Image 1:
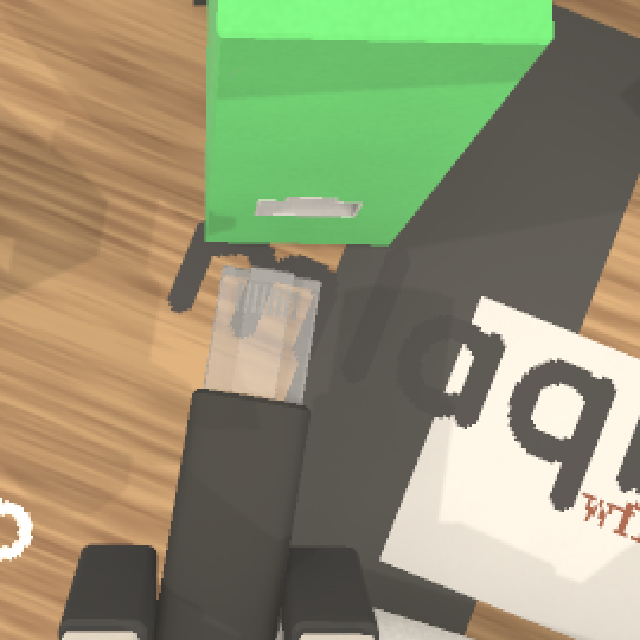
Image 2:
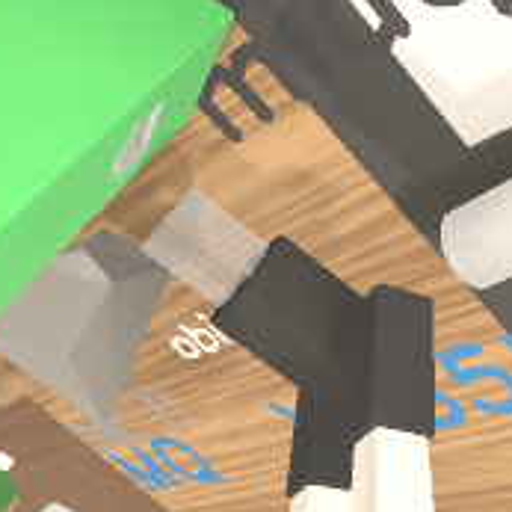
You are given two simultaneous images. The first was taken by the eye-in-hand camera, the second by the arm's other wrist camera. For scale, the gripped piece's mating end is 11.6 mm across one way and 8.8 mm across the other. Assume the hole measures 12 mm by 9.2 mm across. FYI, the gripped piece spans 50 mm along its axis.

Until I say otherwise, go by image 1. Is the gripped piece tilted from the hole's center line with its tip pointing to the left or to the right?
right
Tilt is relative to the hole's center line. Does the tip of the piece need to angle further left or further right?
Further left
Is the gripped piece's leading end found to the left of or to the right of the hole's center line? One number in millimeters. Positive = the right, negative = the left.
-4.4
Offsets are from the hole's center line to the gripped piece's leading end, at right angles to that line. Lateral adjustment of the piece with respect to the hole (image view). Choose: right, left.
Right
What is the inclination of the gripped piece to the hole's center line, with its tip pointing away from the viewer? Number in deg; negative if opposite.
1
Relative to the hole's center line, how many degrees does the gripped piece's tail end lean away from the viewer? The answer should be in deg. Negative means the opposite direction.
-1
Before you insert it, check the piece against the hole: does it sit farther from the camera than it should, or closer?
Closer
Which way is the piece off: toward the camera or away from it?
Toward the camera, 6.0 mm.
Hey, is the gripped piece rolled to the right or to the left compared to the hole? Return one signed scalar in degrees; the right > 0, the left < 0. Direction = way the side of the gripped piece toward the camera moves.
-1
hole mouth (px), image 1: x=307, y=208
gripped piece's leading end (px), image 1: x=271, y=277
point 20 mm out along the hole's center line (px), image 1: x=306, y=368
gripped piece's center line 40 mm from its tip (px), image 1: x=217, y=611
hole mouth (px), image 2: x=139, y=141
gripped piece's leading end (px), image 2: x=166, y=217
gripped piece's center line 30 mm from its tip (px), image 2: x=319, y=333
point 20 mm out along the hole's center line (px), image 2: x=251, y=211
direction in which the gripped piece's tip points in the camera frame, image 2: [-0.75, -0.63, -0.18]
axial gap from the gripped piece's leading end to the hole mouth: 9.7 mm
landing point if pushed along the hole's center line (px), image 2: x=110, y=182
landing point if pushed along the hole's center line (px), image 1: x=271, y=197
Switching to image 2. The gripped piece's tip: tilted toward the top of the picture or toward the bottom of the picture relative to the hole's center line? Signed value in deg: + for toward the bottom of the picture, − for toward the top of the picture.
-5
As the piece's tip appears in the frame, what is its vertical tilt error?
Tip tilted up
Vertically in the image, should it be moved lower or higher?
Higher
